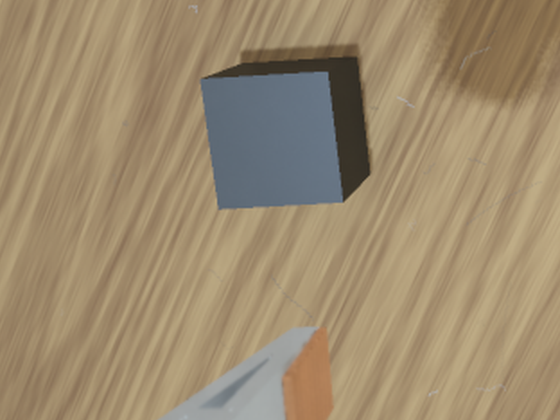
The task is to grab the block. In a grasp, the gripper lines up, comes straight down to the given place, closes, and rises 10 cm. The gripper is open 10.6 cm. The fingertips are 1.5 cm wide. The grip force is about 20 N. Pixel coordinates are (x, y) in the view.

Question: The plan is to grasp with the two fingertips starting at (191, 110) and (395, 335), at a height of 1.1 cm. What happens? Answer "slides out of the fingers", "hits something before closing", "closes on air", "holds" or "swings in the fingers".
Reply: slides out of the fingers
